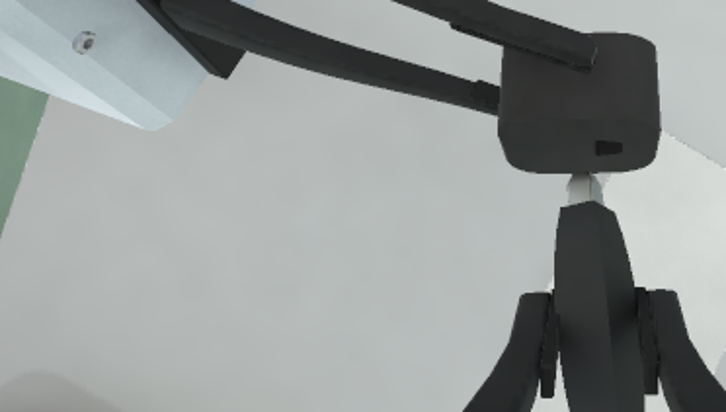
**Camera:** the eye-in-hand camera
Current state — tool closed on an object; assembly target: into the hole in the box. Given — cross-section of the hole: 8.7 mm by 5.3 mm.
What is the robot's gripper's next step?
Tilt the object's back end 6° left, pivoting on its tip. Twist it 22° clockwise, as seen from its back end. Shift the object 4.3 mm right and 2.7 mm away from the camera. Then slide it straight in.

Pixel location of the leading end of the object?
(584, 175)

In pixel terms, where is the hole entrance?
(608, 148)

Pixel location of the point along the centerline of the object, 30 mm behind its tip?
(604, 364)

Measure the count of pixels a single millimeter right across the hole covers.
5.4

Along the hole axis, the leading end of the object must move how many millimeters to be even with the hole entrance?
5.9 mm

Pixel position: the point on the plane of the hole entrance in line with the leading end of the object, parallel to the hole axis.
(584, 143)

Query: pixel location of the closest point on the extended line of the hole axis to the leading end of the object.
(609, 179)
